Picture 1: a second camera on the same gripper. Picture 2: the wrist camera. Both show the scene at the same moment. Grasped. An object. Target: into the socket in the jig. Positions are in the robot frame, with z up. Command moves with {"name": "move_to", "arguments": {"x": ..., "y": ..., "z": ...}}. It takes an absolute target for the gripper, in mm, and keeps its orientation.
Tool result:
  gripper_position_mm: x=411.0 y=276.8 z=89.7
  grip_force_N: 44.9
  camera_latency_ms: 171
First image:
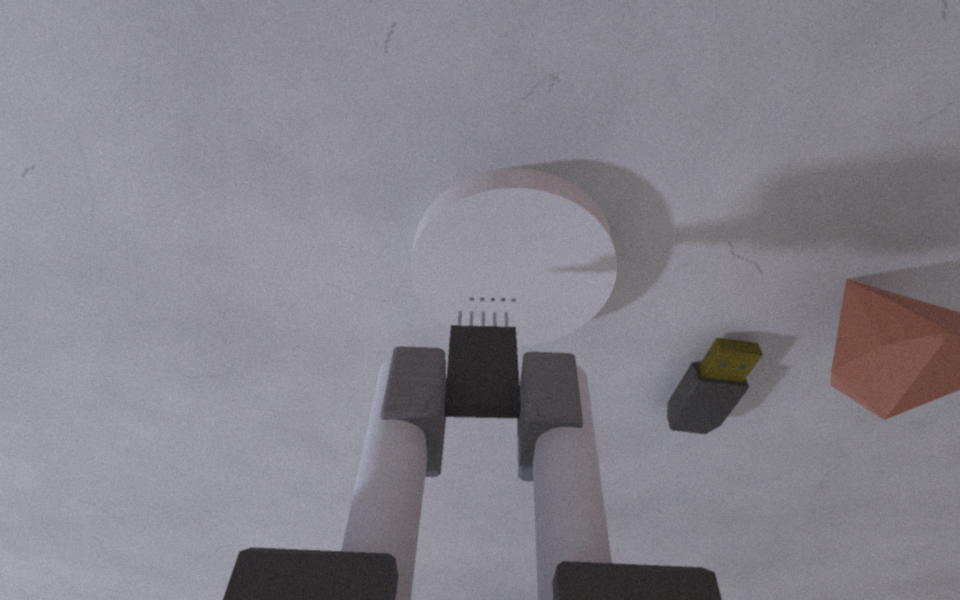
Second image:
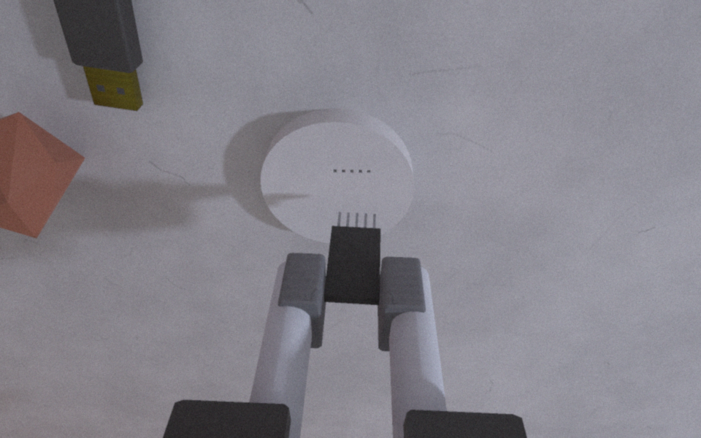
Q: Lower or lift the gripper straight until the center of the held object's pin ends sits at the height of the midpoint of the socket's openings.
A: {"name": "move_to", "arguments": {"x": 411.0, "y": 276.8, "z": 78.1}}
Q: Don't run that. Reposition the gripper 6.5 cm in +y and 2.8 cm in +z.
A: {"name": "move_to", "arguments": {"x": 411.0, "y": 341.8, "z": 117.7}}
